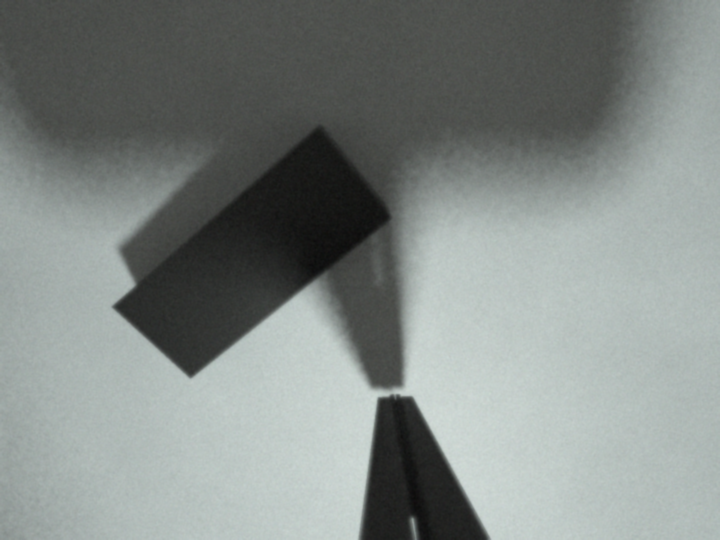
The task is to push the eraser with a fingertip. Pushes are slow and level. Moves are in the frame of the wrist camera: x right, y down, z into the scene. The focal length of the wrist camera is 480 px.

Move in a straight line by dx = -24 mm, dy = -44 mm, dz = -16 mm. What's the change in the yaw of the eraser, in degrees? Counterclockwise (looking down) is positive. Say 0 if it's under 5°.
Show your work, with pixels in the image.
The push goes from [394, 409] to [279, 215].
In the image, it goes mostly up.
The center of mass is at [254, 254].
The push's line passes right of the center of mass.
Pushing up, right of the center of mass, turns it counterclockwise.
Answer: 35
